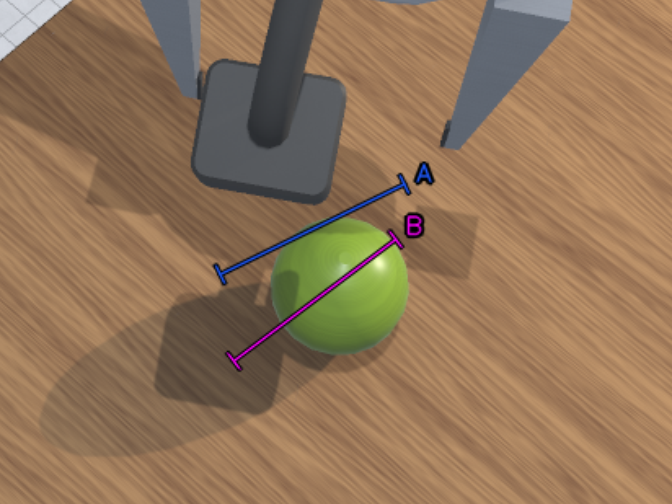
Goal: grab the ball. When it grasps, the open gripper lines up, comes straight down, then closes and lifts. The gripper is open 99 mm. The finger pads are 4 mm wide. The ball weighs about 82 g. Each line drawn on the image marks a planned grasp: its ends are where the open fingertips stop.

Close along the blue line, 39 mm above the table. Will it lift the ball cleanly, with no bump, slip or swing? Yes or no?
No
